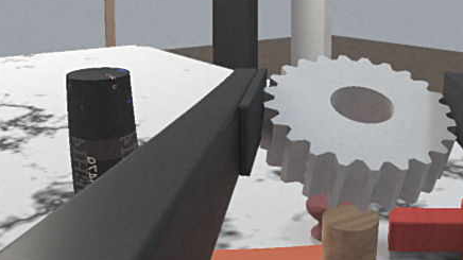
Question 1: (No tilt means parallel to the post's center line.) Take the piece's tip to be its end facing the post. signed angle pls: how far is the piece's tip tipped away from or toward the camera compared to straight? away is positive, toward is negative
+18°

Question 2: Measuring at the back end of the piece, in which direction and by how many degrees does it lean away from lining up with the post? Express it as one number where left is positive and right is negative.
-9°

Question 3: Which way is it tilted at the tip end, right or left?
left

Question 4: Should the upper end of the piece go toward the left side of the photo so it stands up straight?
Yes

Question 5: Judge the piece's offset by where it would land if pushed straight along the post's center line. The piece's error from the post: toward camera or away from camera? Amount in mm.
Away from camera, 3.4 mm.

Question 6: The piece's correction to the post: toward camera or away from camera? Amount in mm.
Toward camera, 3.4 mm.

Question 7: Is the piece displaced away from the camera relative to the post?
Yes
